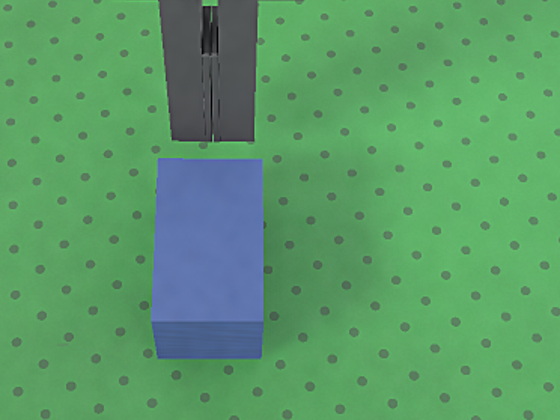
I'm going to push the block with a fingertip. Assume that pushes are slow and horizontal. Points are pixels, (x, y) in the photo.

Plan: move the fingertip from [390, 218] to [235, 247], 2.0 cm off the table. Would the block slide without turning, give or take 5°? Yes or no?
Yes
